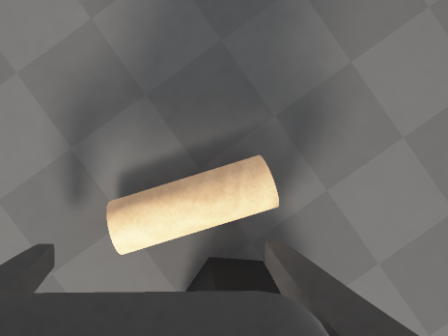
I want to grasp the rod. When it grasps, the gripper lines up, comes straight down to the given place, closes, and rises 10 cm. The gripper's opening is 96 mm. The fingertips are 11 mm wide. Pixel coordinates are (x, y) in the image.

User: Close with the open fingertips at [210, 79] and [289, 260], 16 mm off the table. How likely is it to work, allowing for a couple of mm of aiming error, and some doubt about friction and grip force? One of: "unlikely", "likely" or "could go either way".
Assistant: could go either way
